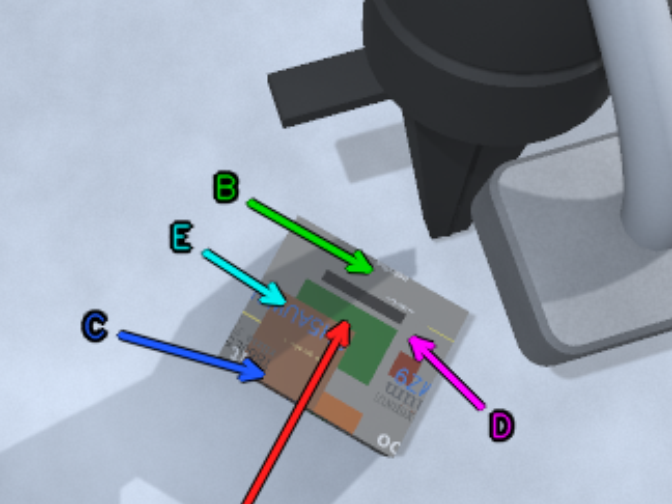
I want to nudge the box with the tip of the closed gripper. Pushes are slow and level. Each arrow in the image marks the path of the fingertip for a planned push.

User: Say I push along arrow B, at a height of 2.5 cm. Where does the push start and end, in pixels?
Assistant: From (250, 202) to (368, 269)

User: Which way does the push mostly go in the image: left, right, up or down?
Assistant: right

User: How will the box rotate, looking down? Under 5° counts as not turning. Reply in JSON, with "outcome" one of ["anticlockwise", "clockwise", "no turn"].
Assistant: {"outcome": "clockwise"}
